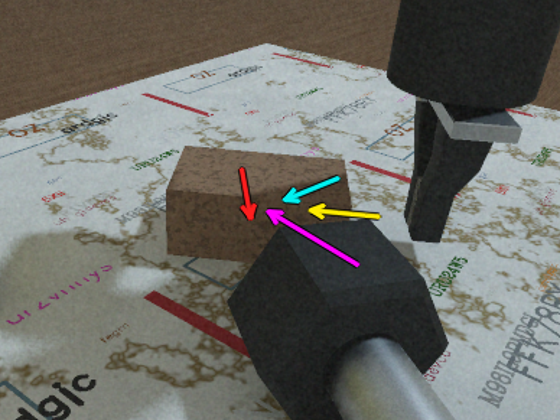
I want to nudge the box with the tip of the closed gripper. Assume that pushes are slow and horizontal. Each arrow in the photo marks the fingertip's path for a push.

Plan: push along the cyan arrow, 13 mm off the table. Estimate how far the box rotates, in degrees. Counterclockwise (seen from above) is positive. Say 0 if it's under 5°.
-19
